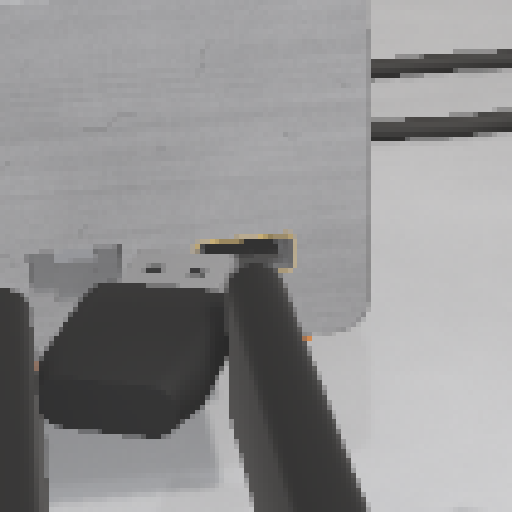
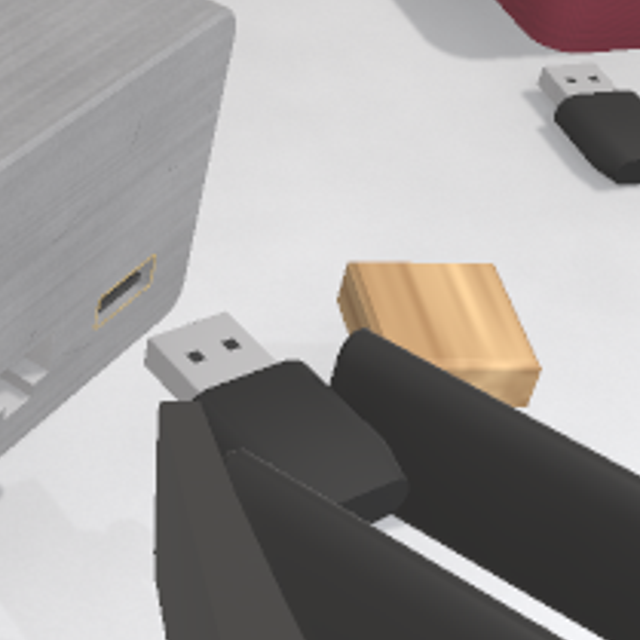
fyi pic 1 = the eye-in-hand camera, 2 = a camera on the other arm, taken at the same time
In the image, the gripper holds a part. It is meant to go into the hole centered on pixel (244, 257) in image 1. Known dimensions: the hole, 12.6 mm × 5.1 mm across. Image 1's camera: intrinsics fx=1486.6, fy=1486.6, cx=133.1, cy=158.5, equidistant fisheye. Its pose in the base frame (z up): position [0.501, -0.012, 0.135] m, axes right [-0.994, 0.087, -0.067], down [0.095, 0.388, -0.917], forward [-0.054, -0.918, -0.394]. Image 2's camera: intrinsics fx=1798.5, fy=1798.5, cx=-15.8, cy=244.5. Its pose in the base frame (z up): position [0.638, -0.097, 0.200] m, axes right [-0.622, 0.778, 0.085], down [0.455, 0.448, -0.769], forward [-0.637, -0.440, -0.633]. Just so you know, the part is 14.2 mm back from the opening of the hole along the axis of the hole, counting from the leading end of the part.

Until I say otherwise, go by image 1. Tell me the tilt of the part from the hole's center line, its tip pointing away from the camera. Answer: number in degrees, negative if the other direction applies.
7
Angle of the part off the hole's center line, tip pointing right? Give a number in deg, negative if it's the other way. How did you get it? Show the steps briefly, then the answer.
Tip at [188, 267]
30 mm back along its center line: [115, 391]
If it were straight, that would be at [222, 399]
The difference has a component of 100.3 px left
At about 9.64 px/mm, that's 100.3 / 9.64 = 10.4 mm
Its back end leans asin(10.4 / 30) = 20° that way, so its tip points right
=> 20
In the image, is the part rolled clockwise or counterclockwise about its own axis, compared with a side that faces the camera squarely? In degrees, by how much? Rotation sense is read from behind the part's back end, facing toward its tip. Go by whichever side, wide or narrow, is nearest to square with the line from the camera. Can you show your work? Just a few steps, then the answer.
Across its tip, its midline runs from [141, 264] to [237, 271]
Square to the camera, that would run from [146, 242] to [231, 292]
So it's rolled about 30° counterclockwise
=> 30 degrees counterclockwise
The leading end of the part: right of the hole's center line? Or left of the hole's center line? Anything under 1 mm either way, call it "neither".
left
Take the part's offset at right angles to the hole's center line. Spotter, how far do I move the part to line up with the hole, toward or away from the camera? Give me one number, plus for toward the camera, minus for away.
-8.4 mm
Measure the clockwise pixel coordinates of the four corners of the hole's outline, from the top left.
[196, 244], [291, 235], [292, 269], [198, 278]
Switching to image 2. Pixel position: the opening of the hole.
[125, 291]
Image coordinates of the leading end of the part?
[184, 336]
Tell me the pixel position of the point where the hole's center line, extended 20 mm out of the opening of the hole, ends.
[251, 363]
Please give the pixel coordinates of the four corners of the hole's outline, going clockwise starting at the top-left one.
[99, 299], [154, 255], [149, 283], [95, 328]
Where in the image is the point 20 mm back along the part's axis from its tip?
[282, 438]
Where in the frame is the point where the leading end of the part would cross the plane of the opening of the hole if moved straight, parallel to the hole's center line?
[92, 284]
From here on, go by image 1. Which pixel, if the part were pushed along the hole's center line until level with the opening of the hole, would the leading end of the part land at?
[176, 217]
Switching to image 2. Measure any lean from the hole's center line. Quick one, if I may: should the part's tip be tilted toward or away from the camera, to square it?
Toward
